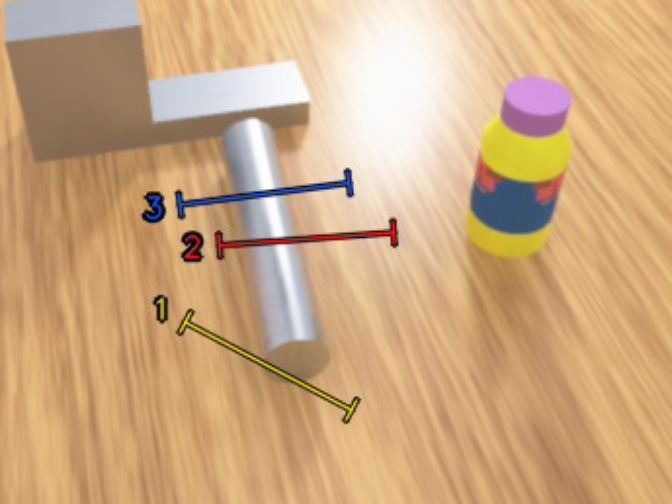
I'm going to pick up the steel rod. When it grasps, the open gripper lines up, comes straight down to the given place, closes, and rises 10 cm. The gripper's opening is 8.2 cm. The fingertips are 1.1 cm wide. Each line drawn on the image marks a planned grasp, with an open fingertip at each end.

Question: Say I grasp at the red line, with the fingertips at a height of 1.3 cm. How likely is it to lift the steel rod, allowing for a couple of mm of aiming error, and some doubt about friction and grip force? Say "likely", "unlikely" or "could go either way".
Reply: likely
